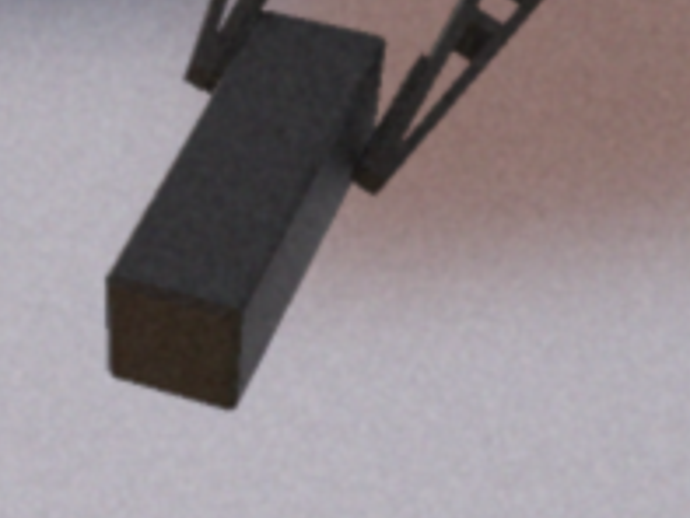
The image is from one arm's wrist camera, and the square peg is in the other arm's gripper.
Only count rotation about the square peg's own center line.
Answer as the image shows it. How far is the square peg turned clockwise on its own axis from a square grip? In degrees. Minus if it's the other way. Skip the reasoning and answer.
-22
